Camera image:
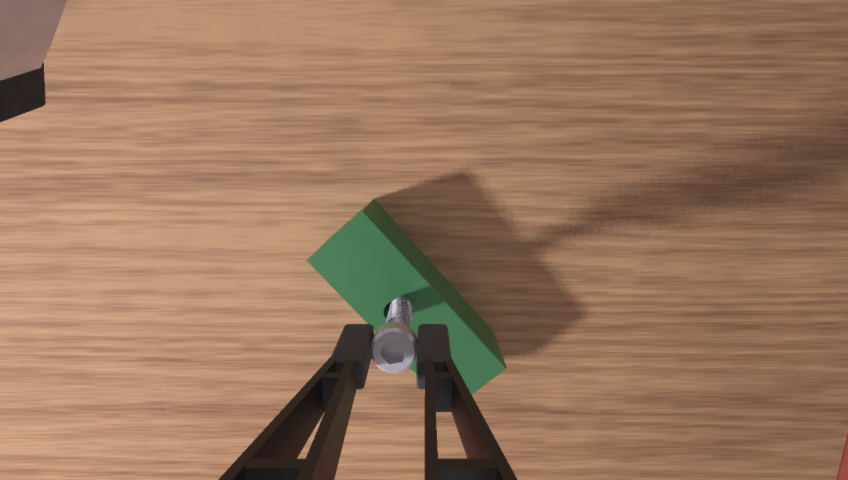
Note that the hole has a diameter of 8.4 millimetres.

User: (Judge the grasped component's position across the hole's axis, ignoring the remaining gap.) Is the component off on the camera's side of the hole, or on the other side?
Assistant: the camera's side
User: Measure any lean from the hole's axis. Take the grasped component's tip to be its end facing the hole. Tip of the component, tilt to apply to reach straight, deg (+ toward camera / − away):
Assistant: 6°
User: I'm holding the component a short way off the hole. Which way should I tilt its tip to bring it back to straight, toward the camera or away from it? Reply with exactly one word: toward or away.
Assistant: toward
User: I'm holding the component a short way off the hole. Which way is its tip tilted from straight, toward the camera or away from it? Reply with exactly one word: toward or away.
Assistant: away
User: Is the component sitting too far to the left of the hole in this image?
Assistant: No
